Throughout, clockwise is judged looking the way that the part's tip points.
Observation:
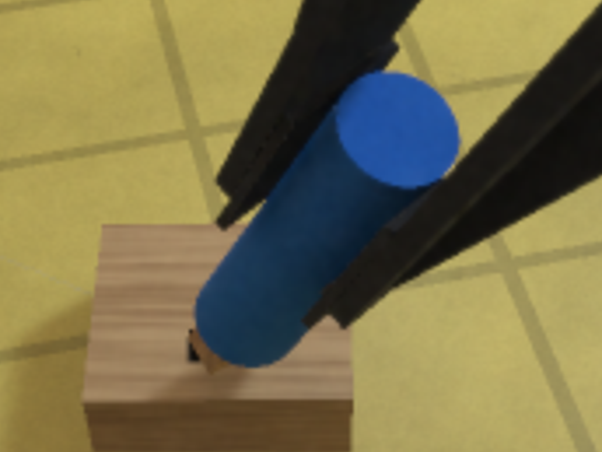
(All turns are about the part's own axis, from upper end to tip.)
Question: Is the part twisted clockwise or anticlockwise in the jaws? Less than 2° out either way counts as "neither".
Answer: Clockwise

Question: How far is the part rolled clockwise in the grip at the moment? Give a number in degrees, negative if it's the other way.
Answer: 12
